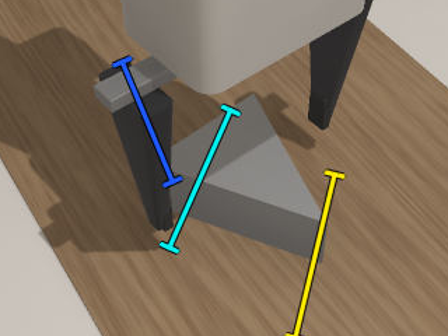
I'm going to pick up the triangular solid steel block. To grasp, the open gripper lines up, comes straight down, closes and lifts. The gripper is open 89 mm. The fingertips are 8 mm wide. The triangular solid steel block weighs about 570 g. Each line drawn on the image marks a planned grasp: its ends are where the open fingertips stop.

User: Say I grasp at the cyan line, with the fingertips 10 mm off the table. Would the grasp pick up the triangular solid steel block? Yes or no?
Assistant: No
